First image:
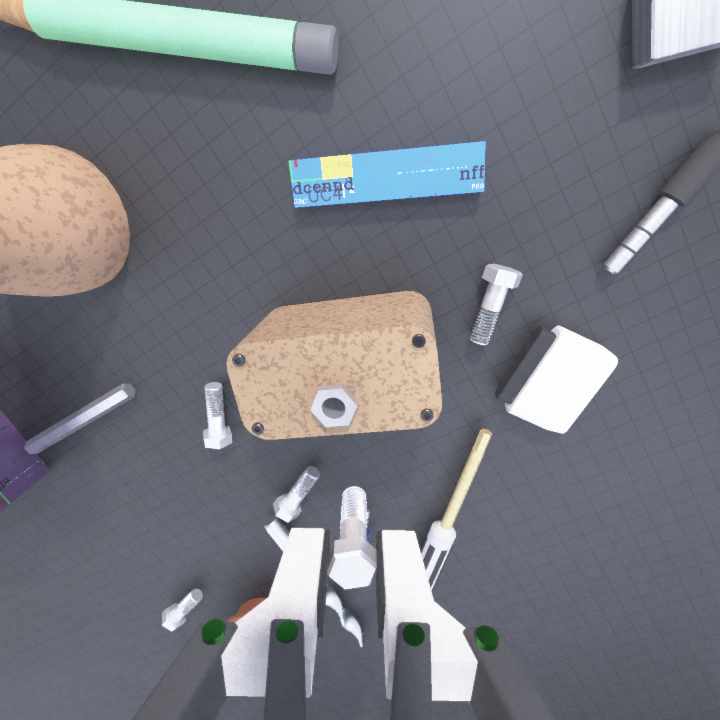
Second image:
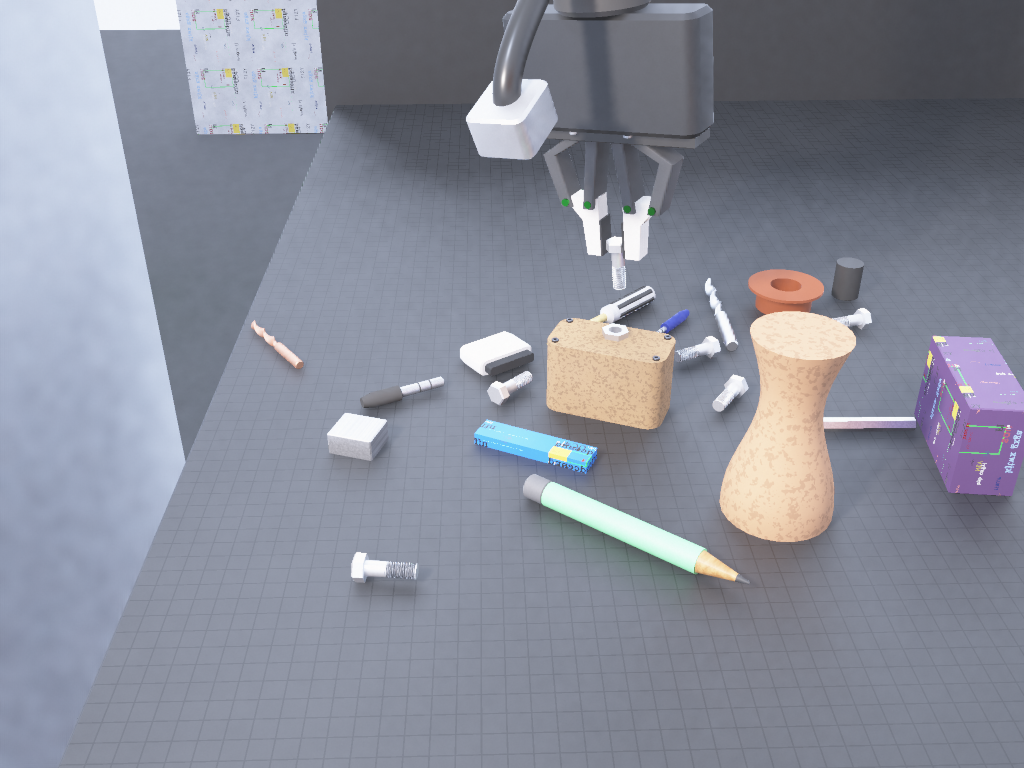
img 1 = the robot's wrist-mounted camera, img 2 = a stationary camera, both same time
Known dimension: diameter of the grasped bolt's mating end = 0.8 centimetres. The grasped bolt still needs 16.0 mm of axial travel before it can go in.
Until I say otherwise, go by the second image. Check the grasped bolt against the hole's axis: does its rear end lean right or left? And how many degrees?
6 deg left
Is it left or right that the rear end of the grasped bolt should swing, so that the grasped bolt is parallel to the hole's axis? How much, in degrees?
6 deg right
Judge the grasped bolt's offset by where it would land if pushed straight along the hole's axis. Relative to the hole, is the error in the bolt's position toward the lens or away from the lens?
Away from the lens
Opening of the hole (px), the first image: [333, 408]
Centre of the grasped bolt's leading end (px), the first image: [354, 495]
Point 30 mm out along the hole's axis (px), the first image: [316, 460]
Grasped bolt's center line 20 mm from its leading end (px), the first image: [353, 541]
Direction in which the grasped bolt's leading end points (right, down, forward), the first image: [0.00, -0.37, 0.93]
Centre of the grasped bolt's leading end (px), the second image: [619, 287]
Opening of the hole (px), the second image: [615, 329]
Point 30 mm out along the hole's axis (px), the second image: [617, 284]
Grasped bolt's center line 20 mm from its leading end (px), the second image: [617, 257]
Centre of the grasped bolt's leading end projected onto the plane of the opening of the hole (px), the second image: [618, 311]
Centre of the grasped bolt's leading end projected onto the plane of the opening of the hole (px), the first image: [359, 465]
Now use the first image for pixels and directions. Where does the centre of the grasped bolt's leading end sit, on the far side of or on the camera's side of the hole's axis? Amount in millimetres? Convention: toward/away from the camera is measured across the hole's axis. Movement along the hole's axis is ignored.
20.7 mm to the far side
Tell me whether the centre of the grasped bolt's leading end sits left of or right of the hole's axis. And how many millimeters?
13.6 mm right
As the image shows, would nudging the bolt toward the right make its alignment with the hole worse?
Yes
